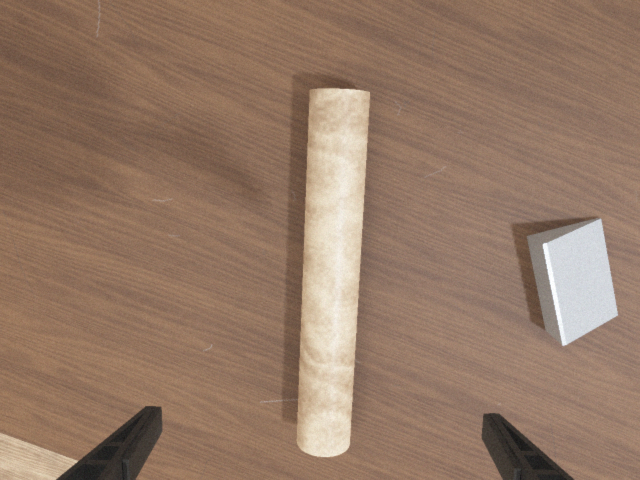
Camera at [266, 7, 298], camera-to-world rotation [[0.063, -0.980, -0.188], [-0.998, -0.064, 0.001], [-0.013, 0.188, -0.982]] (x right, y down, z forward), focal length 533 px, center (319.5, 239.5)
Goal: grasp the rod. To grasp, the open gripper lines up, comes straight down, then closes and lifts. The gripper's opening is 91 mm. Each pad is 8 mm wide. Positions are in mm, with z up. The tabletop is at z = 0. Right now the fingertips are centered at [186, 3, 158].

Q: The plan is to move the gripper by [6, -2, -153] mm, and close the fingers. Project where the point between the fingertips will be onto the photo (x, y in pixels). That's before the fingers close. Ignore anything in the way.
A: [329, 270]

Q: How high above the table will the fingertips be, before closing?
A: 6 mm

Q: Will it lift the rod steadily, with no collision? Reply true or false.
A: true

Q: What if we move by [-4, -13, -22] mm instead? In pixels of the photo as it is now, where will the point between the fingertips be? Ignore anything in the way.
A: [361, 401]

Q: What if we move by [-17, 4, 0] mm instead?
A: [303, 475]

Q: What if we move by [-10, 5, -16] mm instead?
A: [304, 422]

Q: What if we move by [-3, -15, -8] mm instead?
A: [371, 420]

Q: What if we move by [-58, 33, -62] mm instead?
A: [234, 467]

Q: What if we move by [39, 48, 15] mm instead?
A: [134, 295]

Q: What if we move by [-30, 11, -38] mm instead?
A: [286, 441]
